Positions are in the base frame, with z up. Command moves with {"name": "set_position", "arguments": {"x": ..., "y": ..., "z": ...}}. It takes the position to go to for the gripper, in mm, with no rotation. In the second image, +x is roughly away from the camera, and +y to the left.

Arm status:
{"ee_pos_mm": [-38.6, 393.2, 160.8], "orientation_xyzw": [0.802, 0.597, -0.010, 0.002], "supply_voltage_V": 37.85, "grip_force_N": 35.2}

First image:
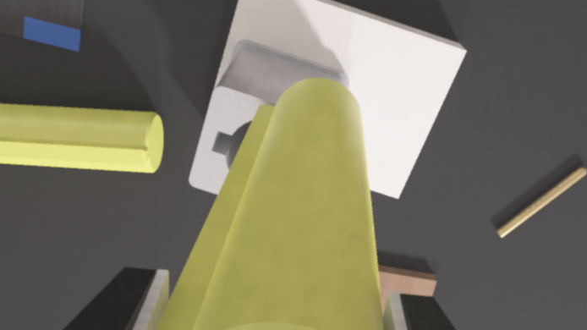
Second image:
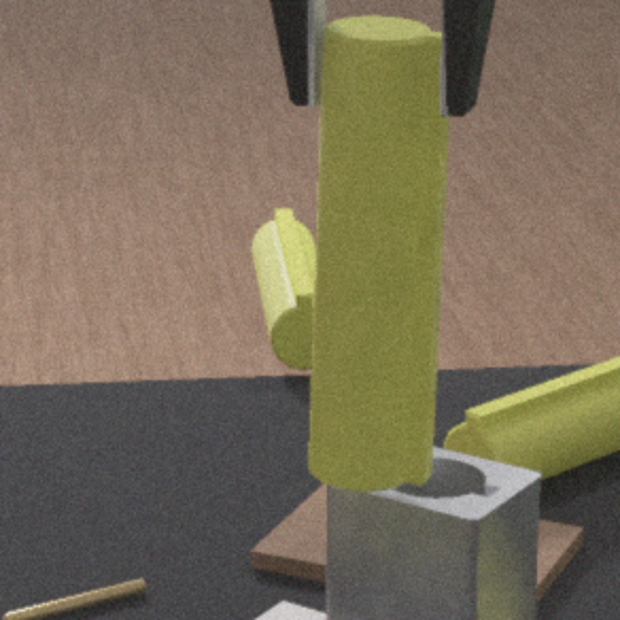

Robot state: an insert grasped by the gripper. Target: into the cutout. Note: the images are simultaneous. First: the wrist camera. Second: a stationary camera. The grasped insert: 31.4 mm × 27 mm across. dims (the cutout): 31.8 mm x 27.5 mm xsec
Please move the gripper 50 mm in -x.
{"name": "set_position", "arguments": {"x": -88.6, "y": 393.2, "z": 160.8}}
